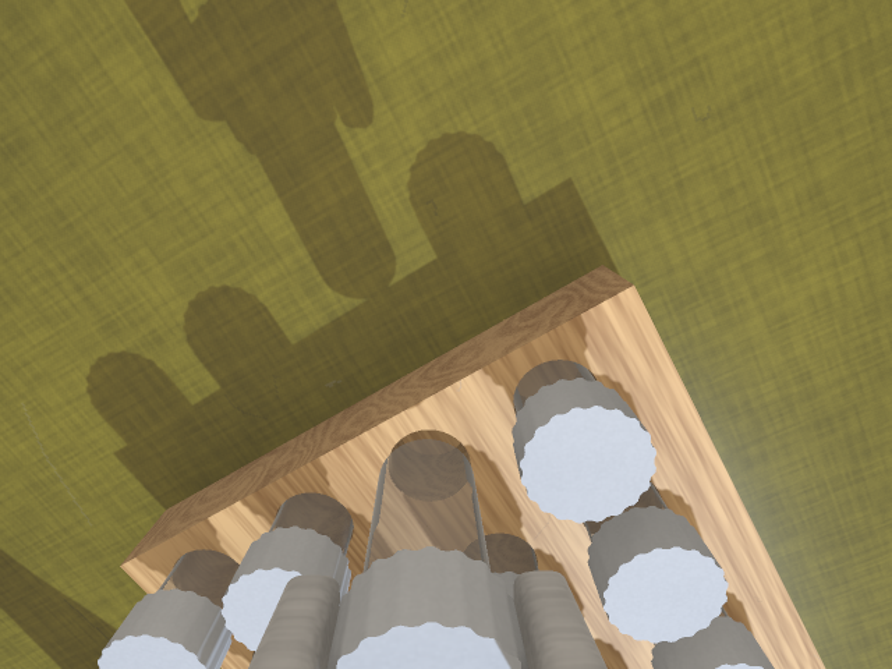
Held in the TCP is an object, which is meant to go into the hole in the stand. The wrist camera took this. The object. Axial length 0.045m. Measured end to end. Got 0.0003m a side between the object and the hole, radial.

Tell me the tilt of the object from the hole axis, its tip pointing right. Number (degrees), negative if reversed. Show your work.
Tip at (426, 479)
30 mm back along its center line: (427, 600)
If it were straight, that would be at (417, 610)
The difference has a component of 9.3 px right
At about 7.32 px/mm, that's 9.3 / 7.32 = 1.3 mm
Its tail end leans asin(1.3 / 30) = 2° that way, so its tip points left
Answer: -2
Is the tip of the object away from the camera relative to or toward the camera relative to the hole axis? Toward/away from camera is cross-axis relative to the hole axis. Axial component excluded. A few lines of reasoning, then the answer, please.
Tip at (426, 479), hole at (429, 466)
Gap along the axis ≈ 15.8 mm
Pushed straight in, it lands at (429, 437)
Its miss has a component of 28.8 px toward the camera
Scale that way ≈ 3.83 px/mm
Offset = 28.8 / 3.83 = 7.5 mm
Answer: toward
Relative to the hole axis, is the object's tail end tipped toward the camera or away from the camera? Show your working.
If it were straight, the object would be seen about 35° from end-on
It's seen about 32° from end-on
Its tail end leans 35 - 32 = 3° toward the camera, so its tip points away from the camera
Answer: toward
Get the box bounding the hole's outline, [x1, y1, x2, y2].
[388, 430, 470, 501]
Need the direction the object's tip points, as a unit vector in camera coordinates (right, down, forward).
[-0.03, -0.26, 0.97]
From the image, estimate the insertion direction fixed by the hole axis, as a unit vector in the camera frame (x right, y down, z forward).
[0.02, -0.31, 0.95]
